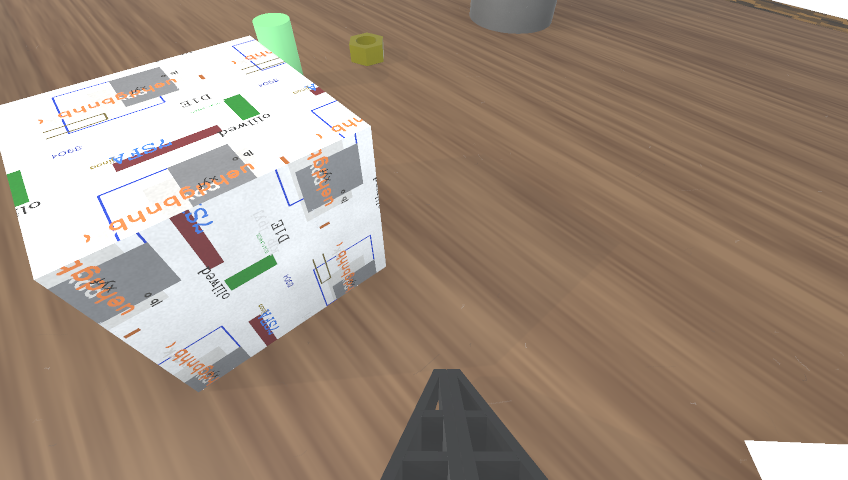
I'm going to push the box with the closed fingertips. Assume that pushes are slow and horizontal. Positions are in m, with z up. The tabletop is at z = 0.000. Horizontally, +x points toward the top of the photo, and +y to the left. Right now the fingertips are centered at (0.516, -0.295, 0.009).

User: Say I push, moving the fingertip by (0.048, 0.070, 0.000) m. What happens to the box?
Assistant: It slides along with almost no turn.
